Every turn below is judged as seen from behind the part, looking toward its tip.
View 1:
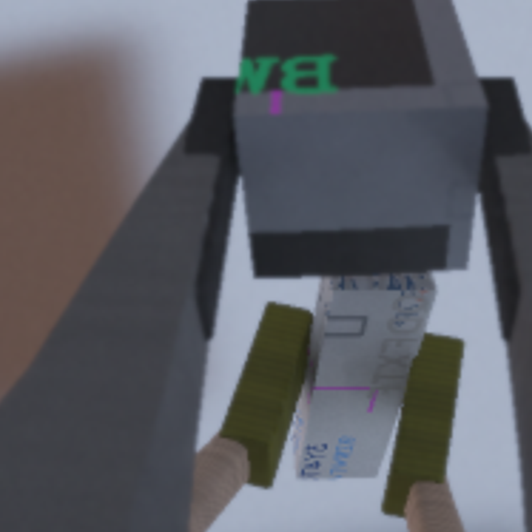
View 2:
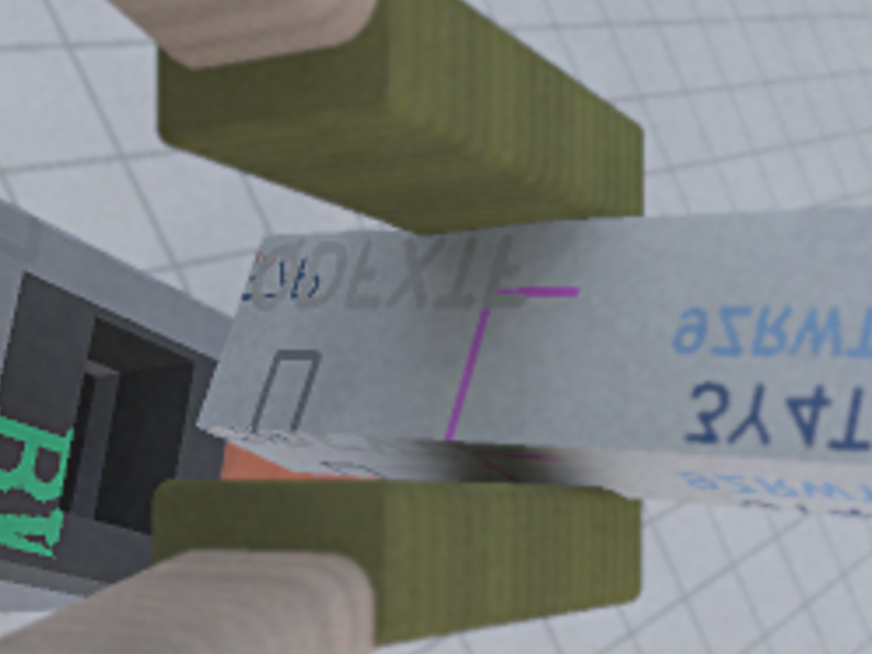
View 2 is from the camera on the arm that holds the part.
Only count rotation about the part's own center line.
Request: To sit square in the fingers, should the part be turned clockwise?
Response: No
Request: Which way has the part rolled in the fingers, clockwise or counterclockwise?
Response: Clockwise
